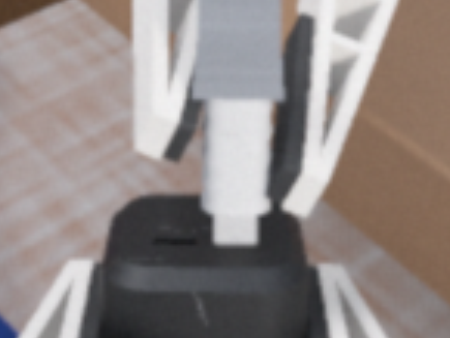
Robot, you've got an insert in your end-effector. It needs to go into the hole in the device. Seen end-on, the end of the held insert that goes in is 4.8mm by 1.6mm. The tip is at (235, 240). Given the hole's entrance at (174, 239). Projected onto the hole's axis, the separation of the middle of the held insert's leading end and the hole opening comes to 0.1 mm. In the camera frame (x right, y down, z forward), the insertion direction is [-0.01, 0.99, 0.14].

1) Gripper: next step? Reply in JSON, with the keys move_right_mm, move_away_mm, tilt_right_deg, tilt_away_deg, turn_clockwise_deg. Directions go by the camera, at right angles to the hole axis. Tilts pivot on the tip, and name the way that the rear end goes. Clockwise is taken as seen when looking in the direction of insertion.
{"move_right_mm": -6.9, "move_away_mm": 0.4, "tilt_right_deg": 0, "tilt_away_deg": 0, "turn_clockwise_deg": 0}
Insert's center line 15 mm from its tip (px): (236, 116)
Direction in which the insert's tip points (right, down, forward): [-0.01, 0.99, 0.14]
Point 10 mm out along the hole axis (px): (175, 157)
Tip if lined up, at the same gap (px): (175, 238)
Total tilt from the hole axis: 0 degrees
